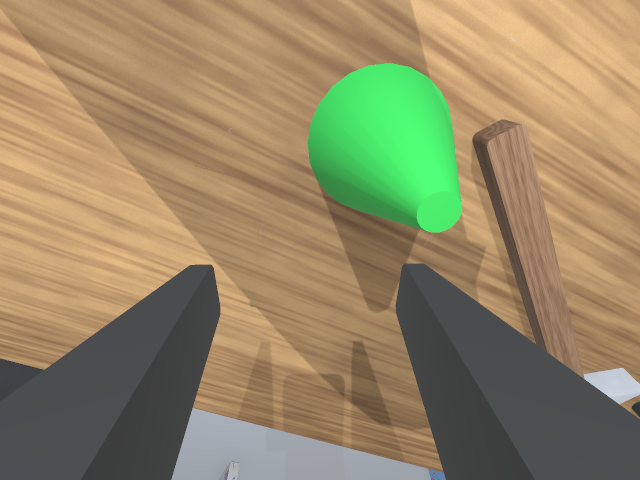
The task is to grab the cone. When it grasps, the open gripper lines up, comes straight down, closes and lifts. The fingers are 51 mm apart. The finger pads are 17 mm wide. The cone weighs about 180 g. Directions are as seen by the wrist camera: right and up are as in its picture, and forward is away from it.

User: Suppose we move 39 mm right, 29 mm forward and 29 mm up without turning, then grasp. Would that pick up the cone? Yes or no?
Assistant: Yes

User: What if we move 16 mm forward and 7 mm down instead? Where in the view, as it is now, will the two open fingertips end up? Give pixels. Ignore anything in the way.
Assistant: [233, 300] and [386, 299]

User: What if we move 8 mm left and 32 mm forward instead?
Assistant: [223, 275] and [357, 274]

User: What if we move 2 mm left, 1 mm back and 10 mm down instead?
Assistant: [210, 323] and [393, 321]

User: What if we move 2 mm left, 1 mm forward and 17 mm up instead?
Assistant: [209, 227] and [389, 226]
